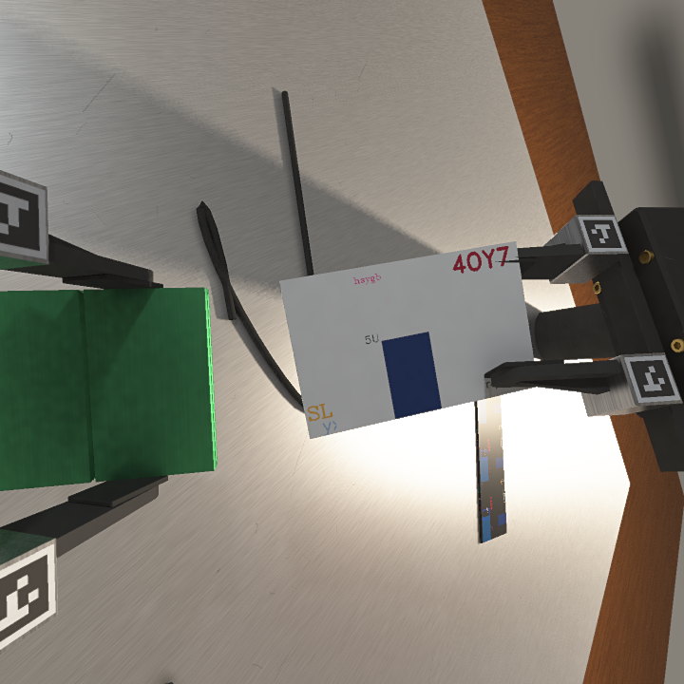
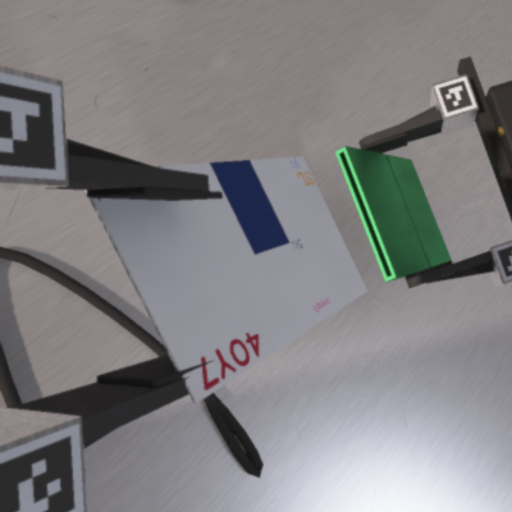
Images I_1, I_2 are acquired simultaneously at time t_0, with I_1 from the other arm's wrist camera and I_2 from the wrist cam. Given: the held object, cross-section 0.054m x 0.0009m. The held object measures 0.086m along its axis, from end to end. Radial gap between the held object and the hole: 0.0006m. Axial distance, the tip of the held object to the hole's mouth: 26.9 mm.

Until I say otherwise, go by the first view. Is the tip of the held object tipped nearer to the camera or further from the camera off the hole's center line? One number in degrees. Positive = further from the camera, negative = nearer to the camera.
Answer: +2
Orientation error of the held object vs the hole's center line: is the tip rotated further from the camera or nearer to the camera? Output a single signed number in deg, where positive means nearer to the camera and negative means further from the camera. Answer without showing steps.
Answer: -2
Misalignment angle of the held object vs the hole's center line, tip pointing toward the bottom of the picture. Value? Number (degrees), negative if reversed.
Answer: +8
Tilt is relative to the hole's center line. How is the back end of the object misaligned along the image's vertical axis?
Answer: Tilted up
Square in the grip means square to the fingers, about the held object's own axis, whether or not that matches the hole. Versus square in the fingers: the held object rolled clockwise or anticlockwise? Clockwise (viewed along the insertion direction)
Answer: Anticlockwise
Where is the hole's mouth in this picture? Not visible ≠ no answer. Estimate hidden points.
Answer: (212, 378)
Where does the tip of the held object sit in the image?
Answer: (294, 361)
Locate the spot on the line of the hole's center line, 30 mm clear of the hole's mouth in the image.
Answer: (304, 373)
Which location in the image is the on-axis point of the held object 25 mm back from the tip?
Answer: (366, 346)
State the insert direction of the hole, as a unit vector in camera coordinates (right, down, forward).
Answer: [-0.98, 0.04, -0.17]
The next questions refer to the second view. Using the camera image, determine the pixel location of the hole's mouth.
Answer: (365, 213)
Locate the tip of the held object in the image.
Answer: (335, 224)
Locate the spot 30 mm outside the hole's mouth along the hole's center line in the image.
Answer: (323, 214)
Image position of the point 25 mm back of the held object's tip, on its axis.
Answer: (297, 237)
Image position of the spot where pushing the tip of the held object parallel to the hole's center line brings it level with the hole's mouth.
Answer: (371, 222)
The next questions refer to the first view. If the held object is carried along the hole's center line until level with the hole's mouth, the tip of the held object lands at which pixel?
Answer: (210, 365)
